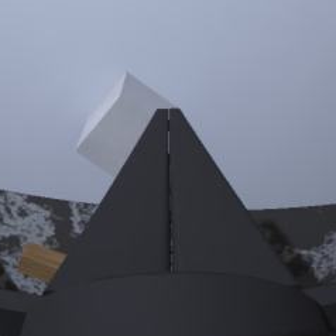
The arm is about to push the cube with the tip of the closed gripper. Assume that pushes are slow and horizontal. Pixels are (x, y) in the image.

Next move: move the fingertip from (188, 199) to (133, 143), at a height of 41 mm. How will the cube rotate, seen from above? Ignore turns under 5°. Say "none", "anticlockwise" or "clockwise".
none
